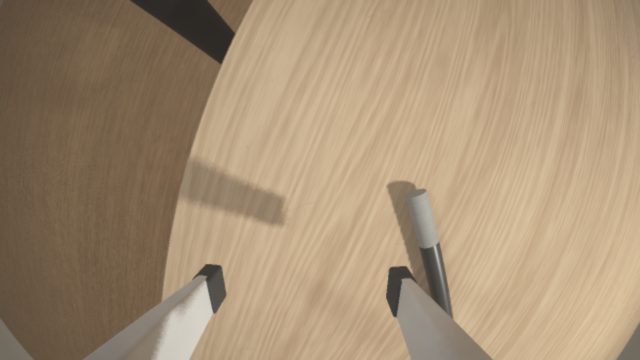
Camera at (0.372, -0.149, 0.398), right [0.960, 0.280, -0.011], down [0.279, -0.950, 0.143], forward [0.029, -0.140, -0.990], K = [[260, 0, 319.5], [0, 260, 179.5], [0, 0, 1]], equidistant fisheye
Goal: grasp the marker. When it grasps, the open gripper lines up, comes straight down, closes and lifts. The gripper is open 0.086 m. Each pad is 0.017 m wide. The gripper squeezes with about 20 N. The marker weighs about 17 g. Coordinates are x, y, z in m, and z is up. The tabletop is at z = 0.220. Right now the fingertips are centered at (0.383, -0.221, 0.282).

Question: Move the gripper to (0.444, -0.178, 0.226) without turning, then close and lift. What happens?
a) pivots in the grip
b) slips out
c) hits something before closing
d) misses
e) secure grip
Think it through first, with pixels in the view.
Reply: Open fingertips: (349, 212) and (460, 209)
Their height above the table: 0.006 m
Way in: clear.
The fingers overlap it by 0.011 m from their tips.
Width at the pads: 0.024 m
Once gripped, the pads press on it head-on.
Weight: about 17 g
Center of mass: (435, 273), 0.055 m horizontally from the middle of where it's gripped
The pads can hold that.
Answer: e
